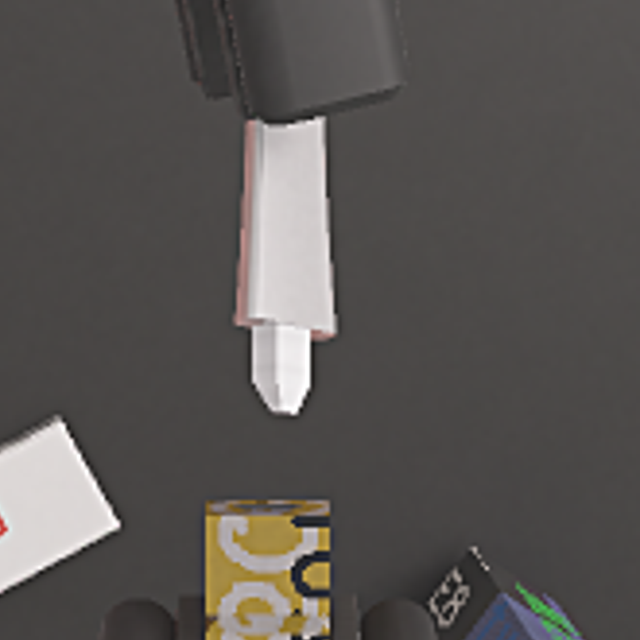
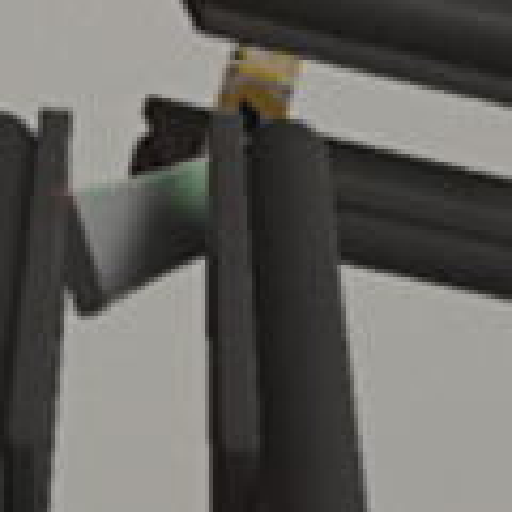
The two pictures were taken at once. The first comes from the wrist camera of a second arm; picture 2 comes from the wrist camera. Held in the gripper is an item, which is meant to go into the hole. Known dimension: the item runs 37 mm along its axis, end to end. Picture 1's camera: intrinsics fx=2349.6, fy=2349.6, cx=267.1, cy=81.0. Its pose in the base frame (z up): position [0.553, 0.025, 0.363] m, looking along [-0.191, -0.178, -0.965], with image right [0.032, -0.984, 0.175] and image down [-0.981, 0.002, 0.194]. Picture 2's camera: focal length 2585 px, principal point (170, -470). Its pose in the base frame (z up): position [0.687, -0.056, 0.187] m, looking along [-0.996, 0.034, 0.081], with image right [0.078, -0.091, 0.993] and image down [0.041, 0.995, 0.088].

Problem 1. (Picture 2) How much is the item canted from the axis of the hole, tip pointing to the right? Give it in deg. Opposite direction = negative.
+21

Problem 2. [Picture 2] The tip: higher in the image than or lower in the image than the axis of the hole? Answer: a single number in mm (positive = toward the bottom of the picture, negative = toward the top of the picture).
+0.4

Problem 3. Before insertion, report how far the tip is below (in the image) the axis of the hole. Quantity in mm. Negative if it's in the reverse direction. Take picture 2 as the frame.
+0.4

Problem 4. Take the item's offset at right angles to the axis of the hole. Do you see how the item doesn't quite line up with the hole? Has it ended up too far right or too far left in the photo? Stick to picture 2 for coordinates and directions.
It's ended up too far right.

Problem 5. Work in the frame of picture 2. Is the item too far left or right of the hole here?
right

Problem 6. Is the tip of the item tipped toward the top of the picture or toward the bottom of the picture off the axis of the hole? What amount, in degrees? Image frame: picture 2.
Down, 6°

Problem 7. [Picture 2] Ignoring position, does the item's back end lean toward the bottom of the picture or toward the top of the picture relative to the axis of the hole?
Up

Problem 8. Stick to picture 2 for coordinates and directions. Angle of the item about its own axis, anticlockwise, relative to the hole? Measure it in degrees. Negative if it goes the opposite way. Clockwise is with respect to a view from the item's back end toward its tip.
+38

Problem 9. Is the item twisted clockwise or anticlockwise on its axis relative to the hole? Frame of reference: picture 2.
Anticlockwise
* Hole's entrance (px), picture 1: (267, 507)
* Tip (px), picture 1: (286, 412)
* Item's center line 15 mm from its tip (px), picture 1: (285, 196)
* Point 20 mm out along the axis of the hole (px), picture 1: (267, 216)
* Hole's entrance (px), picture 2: (245, 130)
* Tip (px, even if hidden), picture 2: (320, 164)
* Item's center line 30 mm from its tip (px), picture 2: (131, 232)
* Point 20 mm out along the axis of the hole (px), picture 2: (223, 205)
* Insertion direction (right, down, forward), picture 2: [0.10, -0.02, 0.99]
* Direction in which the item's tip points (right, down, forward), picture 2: [0.45, 0.08, 0.89]
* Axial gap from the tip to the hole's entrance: 7.4 mm
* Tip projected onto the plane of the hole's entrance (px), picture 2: (325, 138)
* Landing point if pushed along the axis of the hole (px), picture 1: (286, 524)

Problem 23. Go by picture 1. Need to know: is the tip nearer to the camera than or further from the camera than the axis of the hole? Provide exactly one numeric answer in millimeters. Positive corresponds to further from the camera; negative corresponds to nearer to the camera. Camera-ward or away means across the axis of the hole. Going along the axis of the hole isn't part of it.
-6.0
